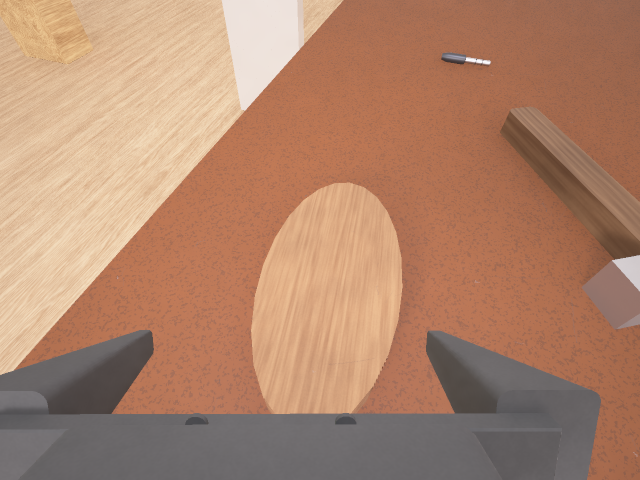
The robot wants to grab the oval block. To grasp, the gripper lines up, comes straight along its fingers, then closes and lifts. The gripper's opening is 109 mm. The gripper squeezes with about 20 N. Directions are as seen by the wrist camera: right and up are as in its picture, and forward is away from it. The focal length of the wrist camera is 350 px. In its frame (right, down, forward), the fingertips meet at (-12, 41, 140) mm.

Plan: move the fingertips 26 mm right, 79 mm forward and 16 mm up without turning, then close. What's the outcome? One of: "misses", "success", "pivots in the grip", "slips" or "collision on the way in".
success
